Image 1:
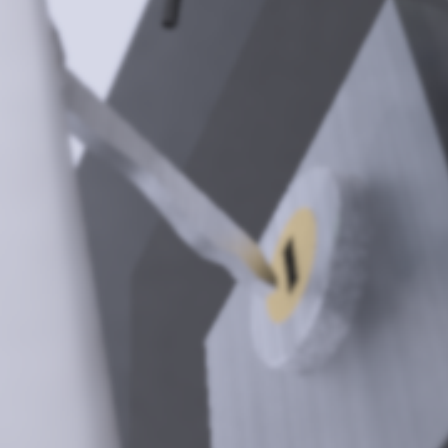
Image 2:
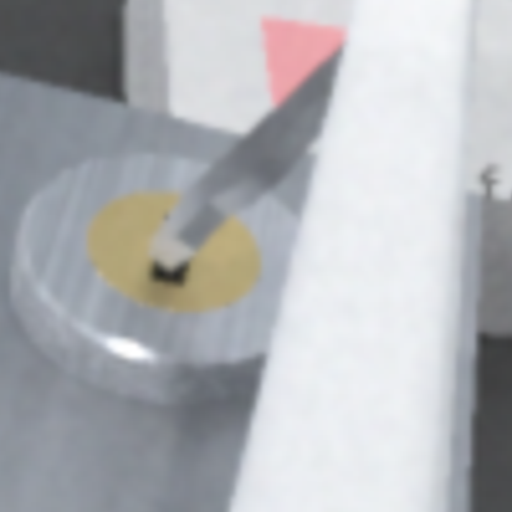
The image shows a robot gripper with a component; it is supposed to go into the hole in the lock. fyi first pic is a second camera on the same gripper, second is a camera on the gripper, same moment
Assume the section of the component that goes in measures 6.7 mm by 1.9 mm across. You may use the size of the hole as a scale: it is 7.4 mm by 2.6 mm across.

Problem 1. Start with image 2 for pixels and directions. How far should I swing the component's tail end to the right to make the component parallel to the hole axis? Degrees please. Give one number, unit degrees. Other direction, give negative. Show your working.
Tip at (161, 253)
10 mm back along its center line: (255, 164)
If it were straight, that would be at (193, 144)
The difference has a component of 66.2 px to the right
At about 14.7 px/mm, that's 66.2 / 14.7 = 4.5 mm
Its tail end leans asin(4.5 / 10) = 27° that way, so its tip points to the left
Answer: -27
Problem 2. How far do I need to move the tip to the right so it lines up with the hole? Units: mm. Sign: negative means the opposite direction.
0.8
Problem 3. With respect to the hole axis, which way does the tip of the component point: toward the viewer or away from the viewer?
Toward
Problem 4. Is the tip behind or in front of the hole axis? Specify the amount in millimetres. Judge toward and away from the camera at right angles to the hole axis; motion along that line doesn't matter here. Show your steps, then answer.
Image 2: tip at (161, 253), hole at (174, 249)
Image 1: tip at (270, 288), hole at (290, 264)
Let g be the gap along the axis, d the offset away from image 2's camera, and s the offset to the right in image 2
s ≈ -0.8 mm
In image 2 it looks -0.5 mm out along the axis: 0.76 g + 0.65 d = -0.5
In image 1 it looks 2.9 mm across the axis (down is positive): -0.63 d - 0.77 s = 2.9
Solving: g = 2.4 mm, d = -3.6 mm
Answer: In front, 3.6 mm
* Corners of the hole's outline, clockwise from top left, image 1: (292, 233), (299, 279), (289, 297), (282, 250)
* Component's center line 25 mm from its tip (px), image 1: (105, 136)
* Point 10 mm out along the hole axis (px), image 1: (204, 242)
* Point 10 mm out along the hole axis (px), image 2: (206, 143)
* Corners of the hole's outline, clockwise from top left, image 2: (165, 213), (200, 221), (184, 288), (148, 279)
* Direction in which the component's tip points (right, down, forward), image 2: [-0.71, 0.66, 0.25]
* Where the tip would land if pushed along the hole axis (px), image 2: (154, 278)
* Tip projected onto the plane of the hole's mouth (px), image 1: (290, 293)
